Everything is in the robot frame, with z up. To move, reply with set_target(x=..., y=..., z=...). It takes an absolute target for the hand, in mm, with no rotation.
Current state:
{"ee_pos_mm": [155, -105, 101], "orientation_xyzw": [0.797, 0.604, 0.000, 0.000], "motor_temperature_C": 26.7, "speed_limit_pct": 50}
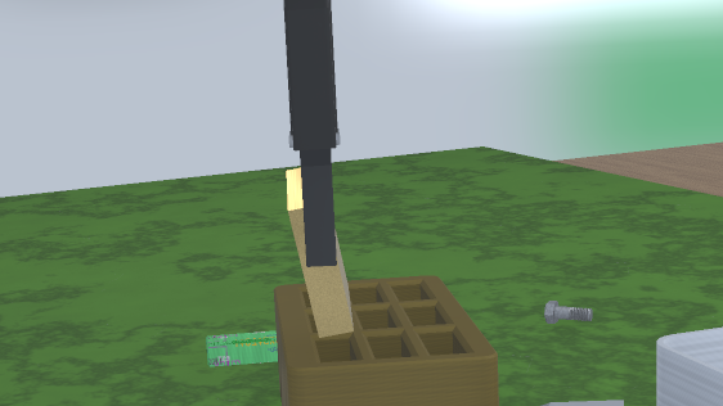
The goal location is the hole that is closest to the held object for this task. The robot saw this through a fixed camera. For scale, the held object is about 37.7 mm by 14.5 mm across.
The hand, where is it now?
[155, -105, 101]
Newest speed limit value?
50%
